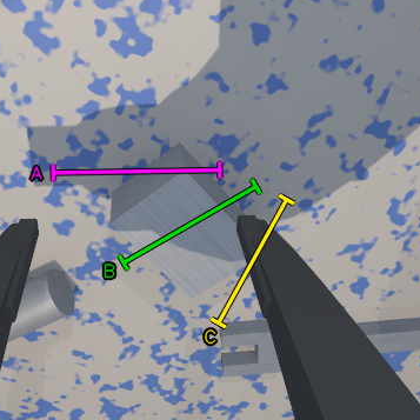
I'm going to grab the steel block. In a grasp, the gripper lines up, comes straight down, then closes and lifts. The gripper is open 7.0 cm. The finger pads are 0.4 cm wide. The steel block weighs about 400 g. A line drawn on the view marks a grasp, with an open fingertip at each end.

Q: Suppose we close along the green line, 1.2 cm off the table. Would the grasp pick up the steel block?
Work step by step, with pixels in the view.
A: Open fingertips: [123, 262] and [256, 186]
Way in: clear.
The fingers overlap it by 1.2 cm from their tips.
Width at the pads: 3.9 cm
Once gripped, the pads press on it about 5° from head-on.
Weight: about 400 g
Center of mass: [185, 222], 0.2 cm horizontally from the middle of where it's gripped
The pads can hold that.
Answer: Yes
